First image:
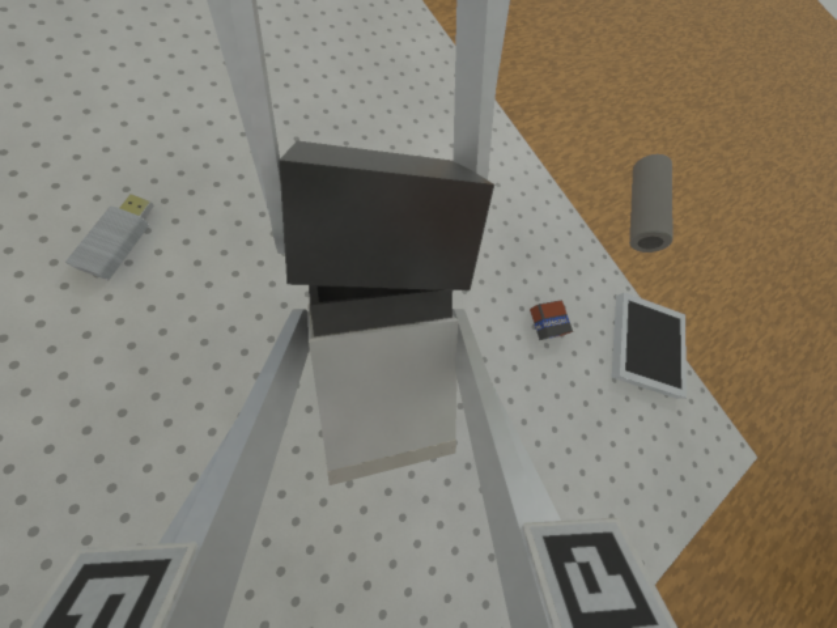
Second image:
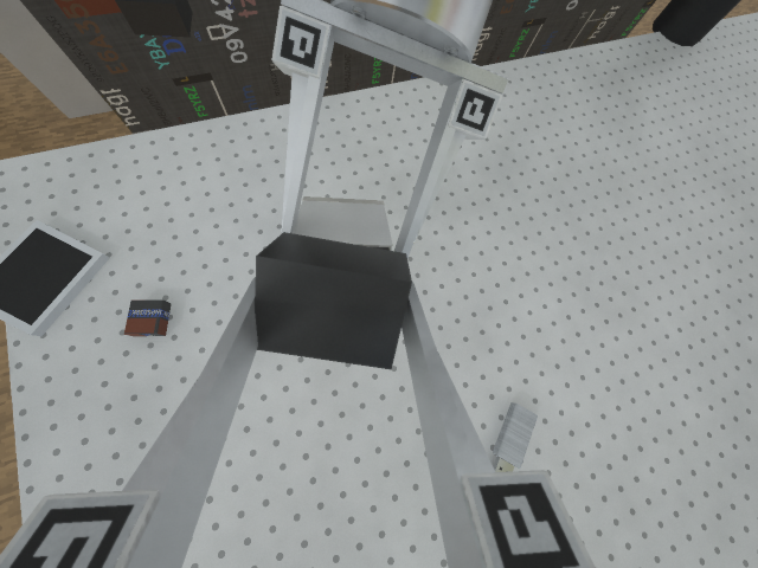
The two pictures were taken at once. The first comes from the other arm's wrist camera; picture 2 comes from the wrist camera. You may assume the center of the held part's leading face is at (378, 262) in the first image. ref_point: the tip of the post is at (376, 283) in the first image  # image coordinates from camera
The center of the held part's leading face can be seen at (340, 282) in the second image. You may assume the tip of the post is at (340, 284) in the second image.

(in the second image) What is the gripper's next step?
Swing the held part's back end 6 deg right and 11 deg farther from the camera, pivoting on its leading end. Roll it 6 deg counterclockwise, as seen from its back end. Move the held part 7.6 mm farther from the camera. Then push it straight on.
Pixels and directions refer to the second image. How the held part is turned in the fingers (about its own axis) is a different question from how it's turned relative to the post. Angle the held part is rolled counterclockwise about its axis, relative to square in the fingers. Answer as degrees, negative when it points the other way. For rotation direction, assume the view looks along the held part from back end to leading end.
-7
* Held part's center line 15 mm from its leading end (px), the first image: (382, 213)
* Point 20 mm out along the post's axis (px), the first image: (372, 222)
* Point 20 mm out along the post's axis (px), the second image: (339, 313)
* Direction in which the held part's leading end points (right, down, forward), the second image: [0.00, -0.39, 0.92]
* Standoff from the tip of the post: 9.0 mm
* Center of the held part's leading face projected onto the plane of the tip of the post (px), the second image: (341, 270)
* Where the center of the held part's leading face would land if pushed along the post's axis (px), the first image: (380, 289)
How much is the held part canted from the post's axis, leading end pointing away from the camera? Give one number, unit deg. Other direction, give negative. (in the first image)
+10
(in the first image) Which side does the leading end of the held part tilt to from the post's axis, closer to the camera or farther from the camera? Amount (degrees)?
10 deg farther
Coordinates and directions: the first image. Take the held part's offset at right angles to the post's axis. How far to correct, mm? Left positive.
1.2 mm
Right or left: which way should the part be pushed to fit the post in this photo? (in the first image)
It should be pushed to the left.
